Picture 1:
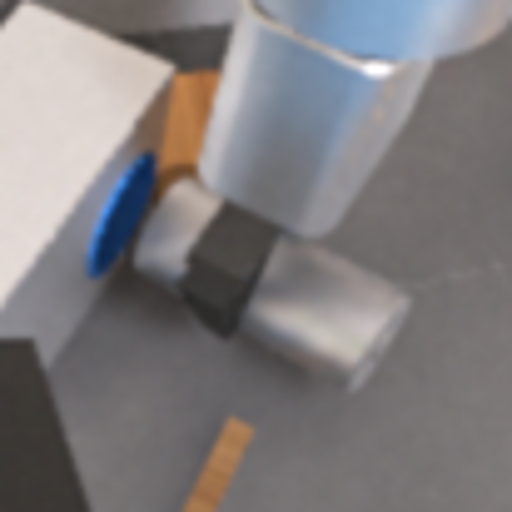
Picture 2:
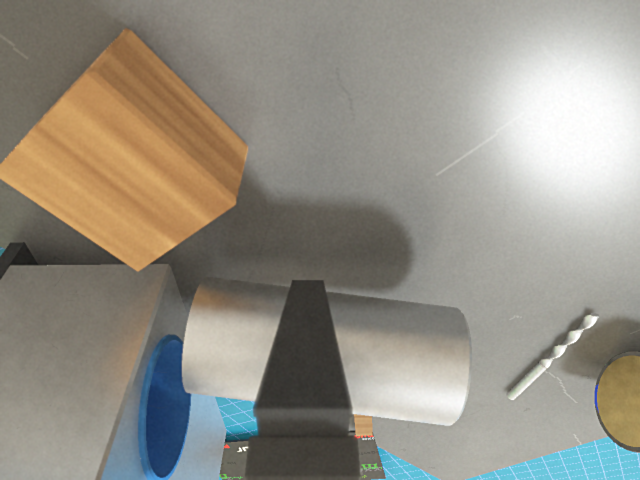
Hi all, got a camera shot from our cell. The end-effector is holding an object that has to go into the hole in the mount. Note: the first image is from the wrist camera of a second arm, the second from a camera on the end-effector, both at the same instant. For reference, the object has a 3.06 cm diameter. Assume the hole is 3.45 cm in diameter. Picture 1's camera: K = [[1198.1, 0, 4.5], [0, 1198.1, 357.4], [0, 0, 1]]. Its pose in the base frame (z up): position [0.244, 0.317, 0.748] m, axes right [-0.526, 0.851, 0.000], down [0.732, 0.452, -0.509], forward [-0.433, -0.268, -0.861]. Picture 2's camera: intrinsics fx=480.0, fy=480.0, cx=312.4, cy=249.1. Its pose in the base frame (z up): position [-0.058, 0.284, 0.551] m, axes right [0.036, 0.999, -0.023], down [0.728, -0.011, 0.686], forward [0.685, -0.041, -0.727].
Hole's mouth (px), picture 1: (124, 216)
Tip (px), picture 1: (166, 225)
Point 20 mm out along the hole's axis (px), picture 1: (190, 248)
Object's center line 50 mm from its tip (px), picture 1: (320, 311)
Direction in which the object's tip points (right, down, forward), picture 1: [-0.78, -0.50, 0.37]
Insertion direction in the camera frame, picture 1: [-0.85, -0.45, 0.27]
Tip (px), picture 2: (199, 333)
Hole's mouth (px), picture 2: (171, 406)
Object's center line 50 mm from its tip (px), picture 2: (385, 356)
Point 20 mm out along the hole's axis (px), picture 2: (245, 406)
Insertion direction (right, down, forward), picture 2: [-1.00, 0.01, 0.04]
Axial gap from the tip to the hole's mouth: 7.6 mm
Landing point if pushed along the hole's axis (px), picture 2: (171, 333)
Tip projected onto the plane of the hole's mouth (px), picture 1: (142, 214)
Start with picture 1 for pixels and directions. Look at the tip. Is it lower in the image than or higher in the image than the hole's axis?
Higher
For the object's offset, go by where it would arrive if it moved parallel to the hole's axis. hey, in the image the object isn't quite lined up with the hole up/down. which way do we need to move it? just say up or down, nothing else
down
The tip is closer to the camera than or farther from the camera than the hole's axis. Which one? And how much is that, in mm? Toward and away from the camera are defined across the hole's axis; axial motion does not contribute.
Farther, 18.9 mm
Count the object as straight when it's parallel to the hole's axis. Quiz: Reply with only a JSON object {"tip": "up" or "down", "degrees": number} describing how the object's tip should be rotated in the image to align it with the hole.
{"tip": "down", "degrees": 3}
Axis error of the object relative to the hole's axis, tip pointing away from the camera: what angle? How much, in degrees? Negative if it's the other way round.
+7
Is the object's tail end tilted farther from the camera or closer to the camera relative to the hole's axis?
Closer
